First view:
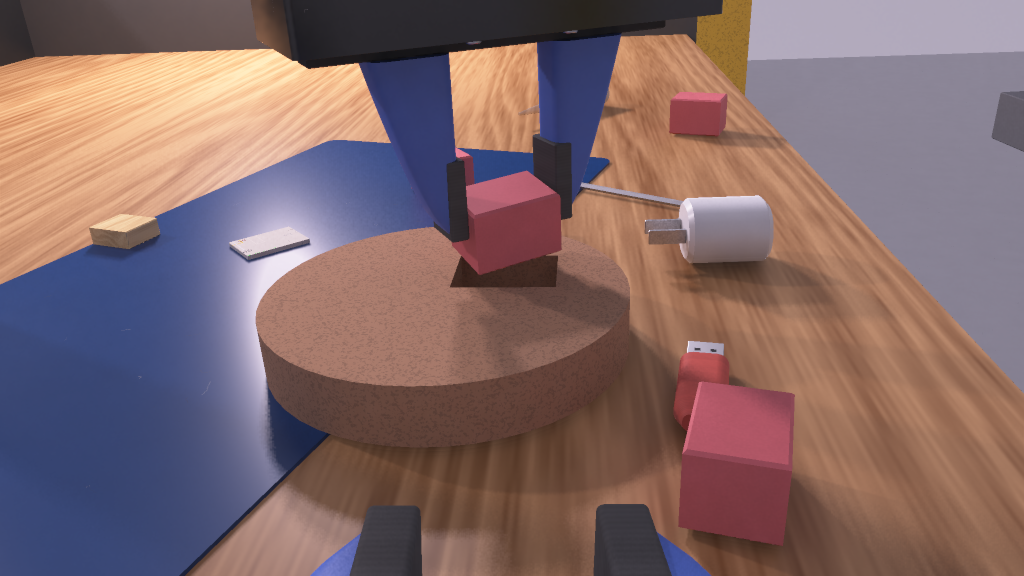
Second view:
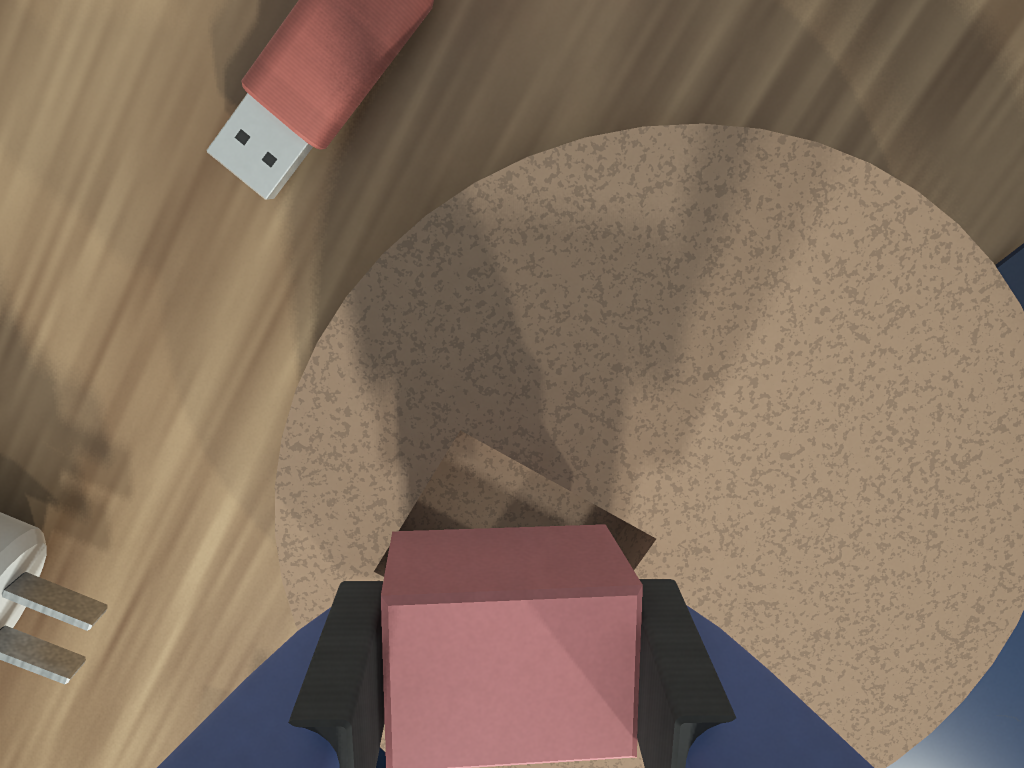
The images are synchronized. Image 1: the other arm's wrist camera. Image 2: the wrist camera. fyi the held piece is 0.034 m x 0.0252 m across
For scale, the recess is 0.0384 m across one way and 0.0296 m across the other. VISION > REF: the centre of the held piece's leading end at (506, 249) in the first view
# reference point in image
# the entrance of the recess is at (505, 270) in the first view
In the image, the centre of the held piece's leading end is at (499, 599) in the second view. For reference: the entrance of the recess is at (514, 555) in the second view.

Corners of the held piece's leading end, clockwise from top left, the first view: (455, 248), (529, 226), (558, 251), (480, 274)
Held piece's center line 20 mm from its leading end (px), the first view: (502, 202)
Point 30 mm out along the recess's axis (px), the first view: (502, 194)
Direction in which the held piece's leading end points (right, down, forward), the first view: [0.06, 0.85, 0.53]
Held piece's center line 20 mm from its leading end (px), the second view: (511, 666)
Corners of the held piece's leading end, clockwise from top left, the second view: (398, 534), (598, 528), (595, 660), (402, 669)
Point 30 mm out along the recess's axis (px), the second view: (521, 669)
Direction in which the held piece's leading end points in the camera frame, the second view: [-0.09, -0.17, 0.98]
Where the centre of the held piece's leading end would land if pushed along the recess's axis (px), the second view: (499, 578)
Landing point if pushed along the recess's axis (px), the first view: (507, 265)
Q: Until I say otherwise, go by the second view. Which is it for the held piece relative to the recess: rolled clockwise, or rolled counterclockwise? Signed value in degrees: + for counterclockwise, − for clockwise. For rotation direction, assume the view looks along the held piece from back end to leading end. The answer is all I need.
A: 30.5
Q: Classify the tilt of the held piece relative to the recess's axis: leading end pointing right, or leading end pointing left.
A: Left
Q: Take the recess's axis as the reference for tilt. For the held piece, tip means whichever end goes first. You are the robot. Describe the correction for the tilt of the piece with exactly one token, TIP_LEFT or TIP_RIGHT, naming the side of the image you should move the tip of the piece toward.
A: TIP_RIGHT
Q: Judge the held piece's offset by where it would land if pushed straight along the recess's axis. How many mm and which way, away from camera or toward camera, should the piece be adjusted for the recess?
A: 4.3 mm toward the camera.
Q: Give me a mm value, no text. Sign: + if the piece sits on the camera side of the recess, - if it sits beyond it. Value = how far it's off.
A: -4.3
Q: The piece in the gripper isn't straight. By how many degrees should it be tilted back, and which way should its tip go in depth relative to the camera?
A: 6.1°, tip toward the camera
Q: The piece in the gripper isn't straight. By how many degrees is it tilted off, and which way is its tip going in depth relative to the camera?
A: 6.1°, tip away from the camera
